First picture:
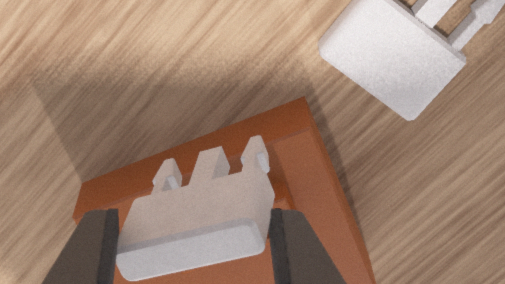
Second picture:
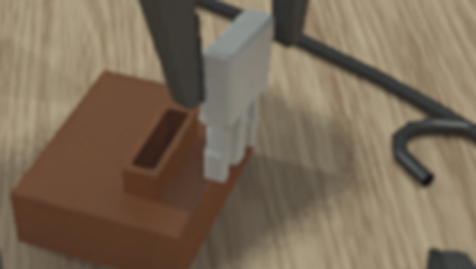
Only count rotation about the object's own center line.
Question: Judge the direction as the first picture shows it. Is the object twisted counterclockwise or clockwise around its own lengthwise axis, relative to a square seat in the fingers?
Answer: Counterclockwise

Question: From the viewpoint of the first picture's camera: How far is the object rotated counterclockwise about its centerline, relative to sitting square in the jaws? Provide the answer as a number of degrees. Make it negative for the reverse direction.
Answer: +22

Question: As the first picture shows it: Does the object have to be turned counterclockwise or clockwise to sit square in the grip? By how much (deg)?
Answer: 22° clockwise
